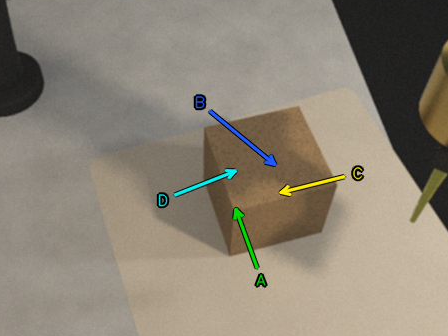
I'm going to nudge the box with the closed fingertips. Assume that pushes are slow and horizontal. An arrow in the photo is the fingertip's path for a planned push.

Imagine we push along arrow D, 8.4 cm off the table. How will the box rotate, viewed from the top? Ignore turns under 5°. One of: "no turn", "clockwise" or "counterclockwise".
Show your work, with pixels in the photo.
The push goes from (175, 194) to (235, 171).
In the photo, it goes mostly right.
The center of mass is at (264, 181). Projected to the push's height, it's at (267, 158).
The push's line passes through the center of mass.
Pushing right, through the center of mass, slides it with almost no turn.
Answer: no turn
